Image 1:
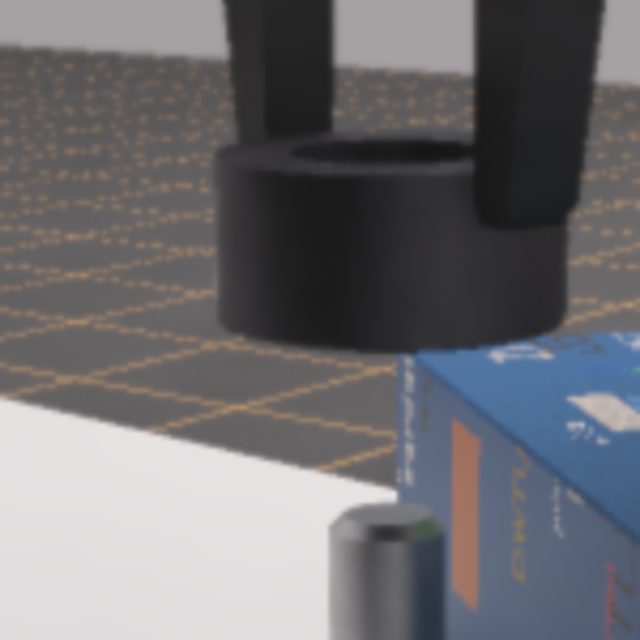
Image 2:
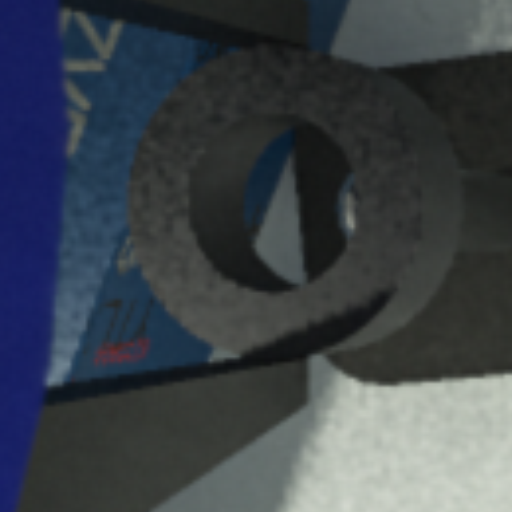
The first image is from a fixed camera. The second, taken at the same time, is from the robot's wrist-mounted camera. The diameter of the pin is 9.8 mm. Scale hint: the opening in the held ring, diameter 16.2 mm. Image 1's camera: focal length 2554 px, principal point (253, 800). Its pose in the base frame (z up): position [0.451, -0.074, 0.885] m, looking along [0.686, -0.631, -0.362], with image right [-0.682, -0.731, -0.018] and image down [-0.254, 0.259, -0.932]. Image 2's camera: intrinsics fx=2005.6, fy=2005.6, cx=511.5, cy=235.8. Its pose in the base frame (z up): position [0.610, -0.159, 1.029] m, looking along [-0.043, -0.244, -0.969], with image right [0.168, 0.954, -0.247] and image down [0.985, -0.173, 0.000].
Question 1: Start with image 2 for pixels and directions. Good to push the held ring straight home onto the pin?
Yes. It's lined up and straight, so guide it straight on.
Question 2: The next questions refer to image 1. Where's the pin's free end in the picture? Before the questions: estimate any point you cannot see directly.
(387, 513)
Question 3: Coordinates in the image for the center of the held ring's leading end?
(391, 319)
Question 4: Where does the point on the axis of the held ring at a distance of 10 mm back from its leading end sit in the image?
(391, 193)
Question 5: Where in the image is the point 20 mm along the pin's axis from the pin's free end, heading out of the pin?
(387, 271)
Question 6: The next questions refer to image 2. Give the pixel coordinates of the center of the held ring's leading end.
(322, 205)
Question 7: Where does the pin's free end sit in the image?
(378, 207)
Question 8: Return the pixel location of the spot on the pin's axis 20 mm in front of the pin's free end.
(312, 204)
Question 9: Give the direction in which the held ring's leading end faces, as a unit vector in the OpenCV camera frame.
[0.25, 0.00, 0.97]
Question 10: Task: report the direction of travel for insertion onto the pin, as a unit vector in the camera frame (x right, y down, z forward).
[0.25, 0.00, 0.97]
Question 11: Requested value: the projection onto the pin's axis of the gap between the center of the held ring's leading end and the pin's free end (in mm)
16 mm
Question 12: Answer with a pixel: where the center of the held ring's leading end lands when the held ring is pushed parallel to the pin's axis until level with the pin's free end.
(375, 207)
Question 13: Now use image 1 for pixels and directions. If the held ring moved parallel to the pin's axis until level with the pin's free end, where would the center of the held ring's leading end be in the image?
(390, 512)
